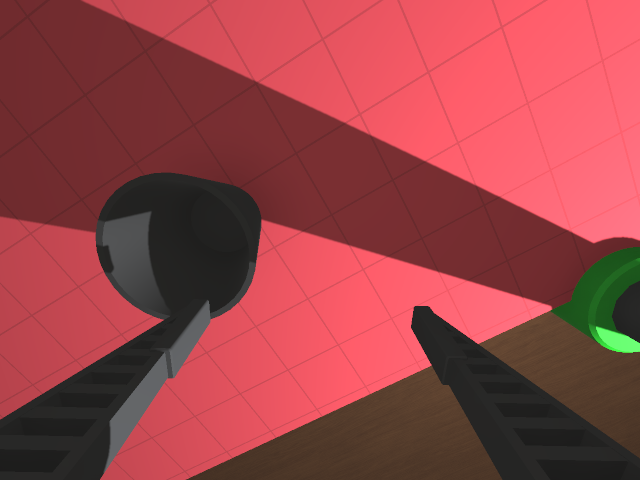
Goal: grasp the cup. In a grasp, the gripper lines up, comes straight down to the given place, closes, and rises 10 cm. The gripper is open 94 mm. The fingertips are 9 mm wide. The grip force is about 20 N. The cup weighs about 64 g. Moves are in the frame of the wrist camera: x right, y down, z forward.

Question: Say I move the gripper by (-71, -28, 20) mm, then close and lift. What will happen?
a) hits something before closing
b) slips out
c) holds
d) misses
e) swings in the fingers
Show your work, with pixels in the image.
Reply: Open fingertips: (92, 249) and (269, 255)
Their height above the table: 77 mm
Way in: clear.
The fingers overlap it by 5 mm from their tips.
Width at the pads: 80 mm
Once gripped, the pads press on it head-on.
Weight: about 64 g
Center of mass: (207, 232), 2 mm horizontally from the middle of where it's gripped
The pads can hold that.
Answer: c

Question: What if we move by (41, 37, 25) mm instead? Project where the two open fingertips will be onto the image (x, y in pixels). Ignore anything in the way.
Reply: (302, 367) and (471, 371)

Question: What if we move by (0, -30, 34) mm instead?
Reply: (232, 245) and (393, 250)
